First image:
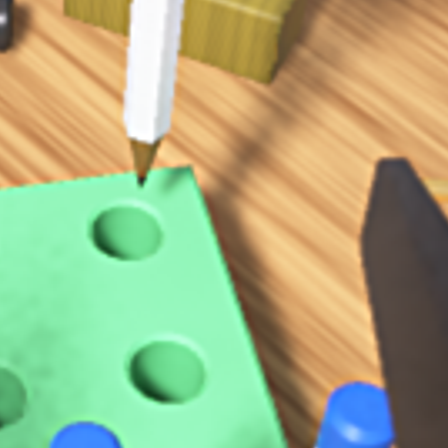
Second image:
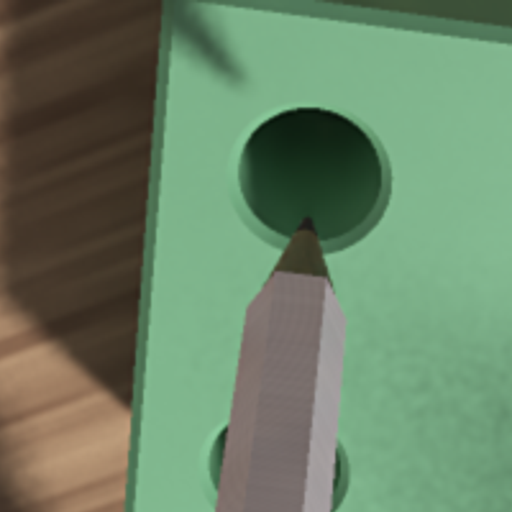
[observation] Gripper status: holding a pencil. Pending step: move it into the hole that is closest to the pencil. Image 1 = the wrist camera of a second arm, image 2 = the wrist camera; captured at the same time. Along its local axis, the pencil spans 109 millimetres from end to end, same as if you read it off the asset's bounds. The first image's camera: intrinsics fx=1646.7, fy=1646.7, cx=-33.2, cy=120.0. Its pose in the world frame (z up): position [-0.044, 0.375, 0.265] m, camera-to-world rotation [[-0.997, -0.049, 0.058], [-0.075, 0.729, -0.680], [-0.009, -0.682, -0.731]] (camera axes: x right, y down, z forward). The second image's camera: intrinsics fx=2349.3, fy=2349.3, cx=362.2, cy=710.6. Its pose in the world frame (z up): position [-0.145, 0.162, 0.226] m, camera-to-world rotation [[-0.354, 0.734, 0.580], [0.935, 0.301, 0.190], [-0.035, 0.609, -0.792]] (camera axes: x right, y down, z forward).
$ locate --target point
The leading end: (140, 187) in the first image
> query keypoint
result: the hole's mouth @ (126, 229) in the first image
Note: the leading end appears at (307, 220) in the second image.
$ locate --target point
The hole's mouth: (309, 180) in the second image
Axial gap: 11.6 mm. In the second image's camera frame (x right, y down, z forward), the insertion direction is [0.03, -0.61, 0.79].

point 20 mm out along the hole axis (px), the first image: (133, 156)
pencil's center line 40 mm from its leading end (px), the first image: (155, 23)
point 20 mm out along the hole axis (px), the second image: (296, 284)
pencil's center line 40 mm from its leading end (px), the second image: (277, 473)
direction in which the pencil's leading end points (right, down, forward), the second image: [0.04, -0.62, 0.79]
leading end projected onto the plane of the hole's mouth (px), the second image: (314, 162)
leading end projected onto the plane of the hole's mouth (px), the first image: (136, 229)
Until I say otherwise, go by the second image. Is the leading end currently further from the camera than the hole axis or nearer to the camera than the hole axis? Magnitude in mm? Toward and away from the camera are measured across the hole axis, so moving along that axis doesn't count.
nearer, 1.7 mm
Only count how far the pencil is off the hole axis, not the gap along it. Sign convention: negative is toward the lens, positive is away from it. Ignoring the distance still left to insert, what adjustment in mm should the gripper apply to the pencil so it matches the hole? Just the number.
1.7
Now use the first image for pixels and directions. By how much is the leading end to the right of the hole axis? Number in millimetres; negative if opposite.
1.7
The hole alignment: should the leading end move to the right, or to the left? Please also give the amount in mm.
left, 1.7 mm
